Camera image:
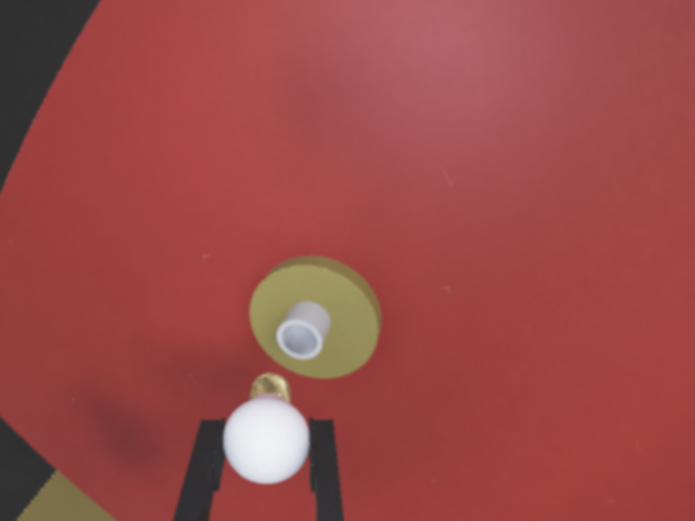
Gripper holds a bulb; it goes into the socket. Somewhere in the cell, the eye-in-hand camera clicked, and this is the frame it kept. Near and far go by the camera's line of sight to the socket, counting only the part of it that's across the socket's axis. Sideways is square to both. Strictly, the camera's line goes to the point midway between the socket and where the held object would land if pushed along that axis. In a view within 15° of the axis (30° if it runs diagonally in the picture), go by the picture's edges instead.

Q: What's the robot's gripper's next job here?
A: Tilt the bulb's back end 11.7° left and 15.2° to the far side, pivoting on its leading end. Shift the bulb 1.0 mm right. Then push it straight in.
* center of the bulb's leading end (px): [270, 389]
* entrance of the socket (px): [299, 340]
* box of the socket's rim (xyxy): [281, 324, 317, 355]
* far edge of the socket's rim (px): [292, 352]
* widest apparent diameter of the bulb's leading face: 38 px
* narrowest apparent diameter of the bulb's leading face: 32 px
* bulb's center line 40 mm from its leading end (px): [264, 460]
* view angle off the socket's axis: 38.4°
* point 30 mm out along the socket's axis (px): [275, 385]
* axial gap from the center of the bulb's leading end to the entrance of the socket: 32.5 mm
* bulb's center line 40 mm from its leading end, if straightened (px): [227, 471]
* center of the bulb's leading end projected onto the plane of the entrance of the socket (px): [296, 339]
